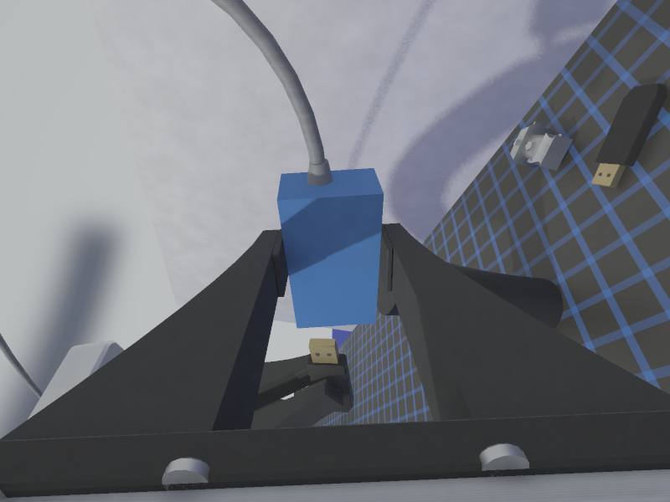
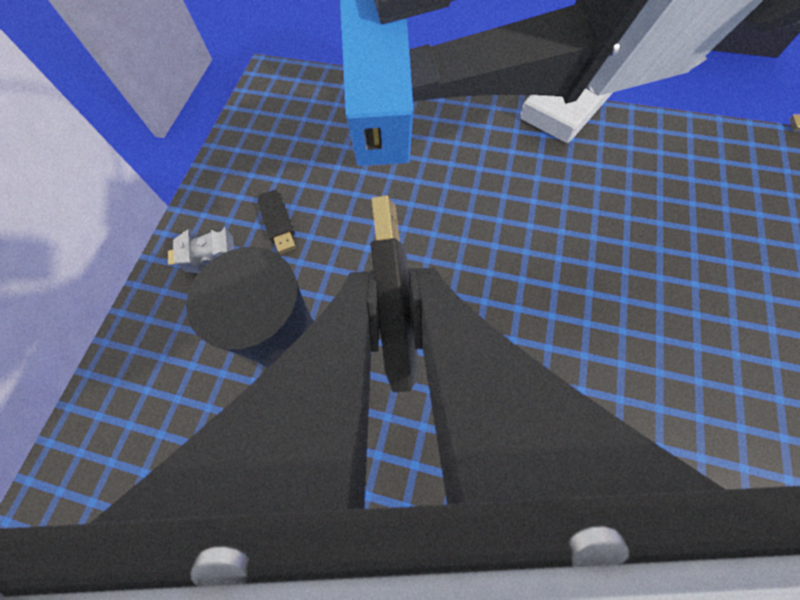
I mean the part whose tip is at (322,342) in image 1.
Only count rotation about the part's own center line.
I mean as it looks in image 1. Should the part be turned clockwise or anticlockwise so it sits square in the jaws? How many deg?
10 deg anticlockwise
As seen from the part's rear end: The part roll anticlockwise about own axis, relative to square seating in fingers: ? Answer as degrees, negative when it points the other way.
10
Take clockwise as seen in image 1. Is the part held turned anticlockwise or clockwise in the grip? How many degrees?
10 deg clockwise
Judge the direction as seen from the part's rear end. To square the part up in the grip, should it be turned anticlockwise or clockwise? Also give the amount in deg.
10 deg clockwise
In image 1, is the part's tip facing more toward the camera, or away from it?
Toward
